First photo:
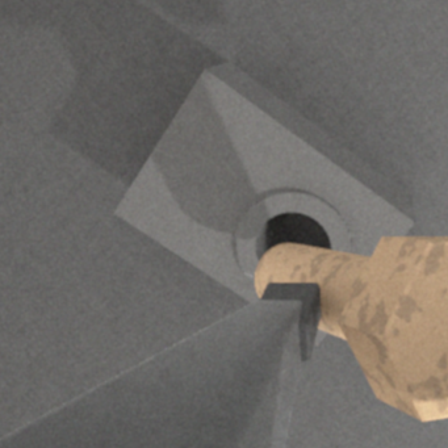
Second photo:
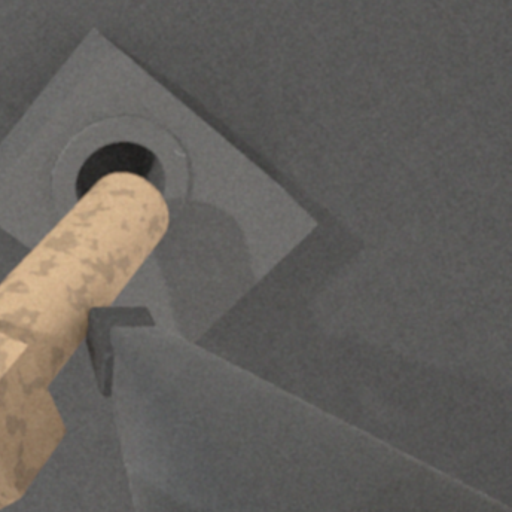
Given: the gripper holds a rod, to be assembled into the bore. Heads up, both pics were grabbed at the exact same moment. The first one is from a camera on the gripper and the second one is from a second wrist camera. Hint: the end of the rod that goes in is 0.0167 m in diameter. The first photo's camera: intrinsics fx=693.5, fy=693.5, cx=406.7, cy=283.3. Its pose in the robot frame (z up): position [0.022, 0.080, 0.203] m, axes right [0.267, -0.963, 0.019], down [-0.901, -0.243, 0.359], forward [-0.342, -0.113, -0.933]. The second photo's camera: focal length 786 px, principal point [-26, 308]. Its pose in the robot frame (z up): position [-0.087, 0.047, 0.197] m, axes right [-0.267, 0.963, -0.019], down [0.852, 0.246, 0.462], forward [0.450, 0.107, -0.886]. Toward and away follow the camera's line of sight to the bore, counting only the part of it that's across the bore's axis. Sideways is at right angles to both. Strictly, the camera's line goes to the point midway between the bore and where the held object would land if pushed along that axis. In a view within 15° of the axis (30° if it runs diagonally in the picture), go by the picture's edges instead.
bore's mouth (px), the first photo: [293, 248]
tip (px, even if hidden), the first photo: [286, 277]
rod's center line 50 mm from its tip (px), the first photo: [394, 308]
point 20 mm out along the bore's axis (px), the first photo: [282, 275]
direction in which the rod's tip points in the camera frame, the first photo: [-0.53, -0.12, 0.84]
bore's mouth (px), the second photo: [120, 185]
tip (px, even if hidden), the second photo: [130, 208]
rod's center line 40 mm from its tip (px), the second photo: [34, 320]
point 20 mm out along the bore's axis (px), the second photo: [134, 218]
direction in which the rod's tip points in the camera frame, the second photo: [0.53, -0.55, 0.64]
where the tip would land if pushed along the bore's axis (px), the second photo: [117, 179]
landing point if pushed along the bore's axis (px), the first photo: [296, 253]
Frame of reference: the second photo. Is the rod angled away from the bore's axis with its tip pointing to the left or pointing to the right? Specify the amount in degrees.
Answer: right, 33 deg
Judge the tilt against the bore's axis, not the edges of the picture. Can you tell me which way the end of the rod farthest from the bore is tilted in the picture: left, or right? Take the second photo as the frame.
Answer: Left
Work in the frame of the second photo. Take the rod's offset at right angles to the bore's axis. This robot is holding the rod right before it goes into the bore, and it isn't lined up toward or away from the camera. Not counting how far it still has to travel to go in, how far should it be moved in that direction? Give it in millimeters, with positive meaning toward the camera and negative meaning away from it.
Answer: -1 mm
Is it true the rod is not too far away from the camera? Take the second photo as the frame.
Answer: Yes
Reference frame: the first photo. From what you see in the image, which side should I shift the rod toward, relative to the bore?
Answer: The left
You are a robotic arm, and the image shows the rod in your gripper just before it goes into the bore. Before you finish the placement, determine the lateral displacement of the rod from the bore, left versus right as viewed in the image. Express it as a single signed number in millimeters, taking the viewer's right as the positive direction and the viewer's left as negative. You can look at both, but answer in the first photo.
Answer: +1 mm
